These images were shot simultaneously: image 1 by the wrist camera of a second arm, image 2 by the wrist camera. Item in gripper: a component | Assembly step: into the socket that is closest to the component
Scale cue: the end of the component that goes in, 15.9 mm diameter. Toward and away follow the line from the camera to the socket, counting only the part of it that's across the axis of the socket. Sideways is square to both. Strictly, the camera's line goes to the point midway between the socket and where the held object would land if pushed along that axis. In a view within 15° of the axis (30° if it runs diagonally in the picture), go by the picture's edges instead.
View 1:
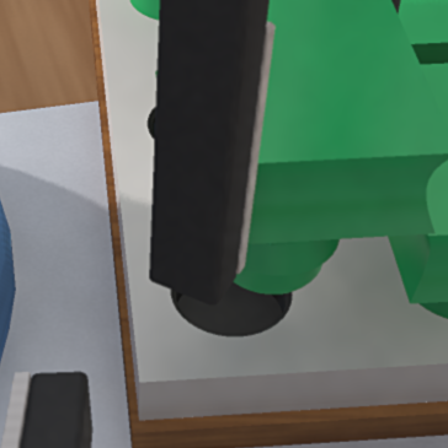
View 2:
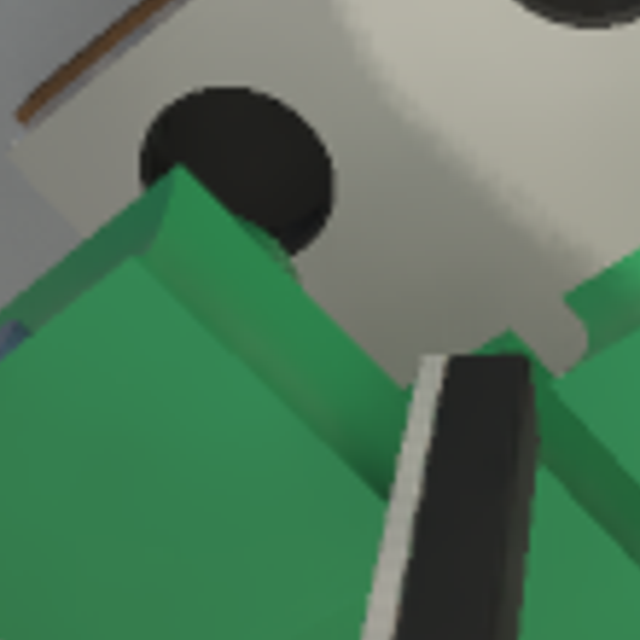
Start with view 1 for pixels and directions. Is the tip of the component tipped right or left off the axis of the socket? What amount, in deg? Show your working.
Tip at [268, 257]
30 mm back along its center line: [293, 92]
If it were straight, that would be at [289, 92]
The difference has a component of 3.3 px right
At about 7.83 px/mm, that's 3.3 / 7.83 = 0.4 mm
Its tail end leans asin(0.4 / 30) = 1° that way, so its tip points left
Answer: Left, 1°
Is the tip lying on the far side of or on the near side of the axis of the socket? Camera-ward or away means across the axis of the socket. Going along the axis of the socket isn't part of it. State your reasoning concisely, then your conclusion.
View 1: tip at [268, 257], socket at [231, 291]
View 2: tip at [218, 285], socket at [236, 178]
Let g be the gap along the axis, d the offset away from view 1's camera, and s the offset to the right in view 1
s ≈ 5.1 mm
In view 1 it looks 5.5 mm out along the axis: 0.69 g + 0.73 d - 0.02 s = 5.5
In view 2 it looks 9.3 mm out along the axis: 0.52 g - 0.68 d + 0.51 s = 9.3
Solving: g = 10.2 mm, d = -2.0 mm
Answer: Near side
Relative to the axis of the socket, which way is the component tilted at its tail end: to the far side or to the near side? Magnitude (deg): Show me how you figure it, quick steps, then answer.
If it were straight, the component would be seen about 45° from end-on
It's seen about 46° from end-on
Its tail end leans 46 - 45 = 1° to the far side, so its tip points to the near side
Answer: Far side, 1°
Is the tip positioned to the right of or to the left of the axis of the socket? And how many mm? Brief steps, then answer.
Tip at [268, 257], socket at [231, 291]
Gap along the axis ≈ 10.3 mm
Pushed straight in, it lands at [262, 304]
Its miss has a component of 32.8 px right
Scale that way ≈ 6.44 px/mm
Offset = 32.8 / 6.44 = 5.1 mm
Answer: Right, 5.1 mm
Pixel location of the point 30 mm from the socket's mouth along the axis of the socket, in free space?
[245, 141]
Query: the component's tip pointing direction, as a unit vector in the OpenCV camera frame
[-0.01, 0.66, 0.75]
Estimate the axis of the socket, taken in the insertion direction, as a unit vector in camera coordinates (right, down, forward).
[0.00, 0.66, 0.75]
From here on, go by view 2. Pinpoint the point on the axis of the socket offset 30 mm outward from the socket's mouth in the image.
[149, 356]
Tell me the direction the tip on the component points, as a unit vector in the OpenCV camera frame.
[0.02, -0.53, 0.85]
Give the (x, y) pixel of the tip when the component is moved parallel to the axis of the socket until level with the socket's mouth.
[244, 229]
